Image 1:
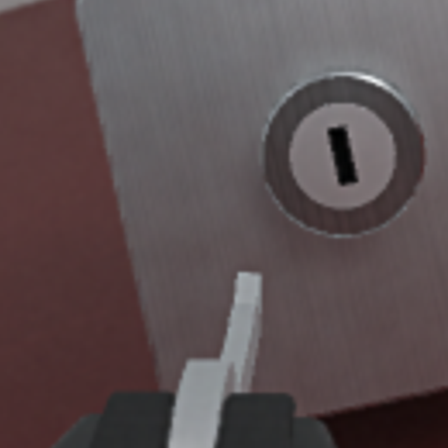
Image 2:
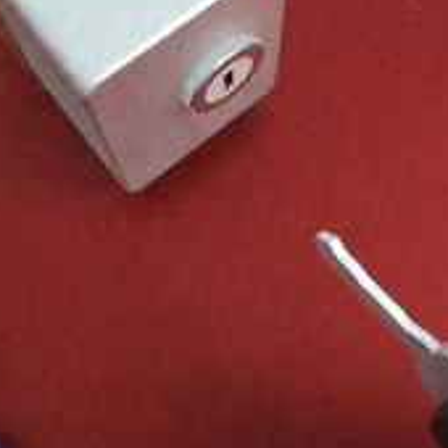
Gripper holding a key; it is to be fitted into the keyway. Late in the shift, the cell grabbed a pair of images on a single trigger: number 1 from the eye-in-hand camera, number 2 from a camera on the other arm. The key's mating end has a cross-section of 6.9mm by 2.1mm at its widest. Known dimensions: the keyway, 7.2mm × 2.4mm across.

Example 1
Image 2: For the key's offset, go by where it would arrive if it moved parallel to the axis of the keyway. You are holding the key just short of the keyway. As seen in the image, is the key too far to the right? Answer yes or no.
No
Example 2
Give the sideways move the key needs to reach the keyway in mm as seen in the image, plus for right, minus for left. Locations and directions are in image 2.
+7.9 mm
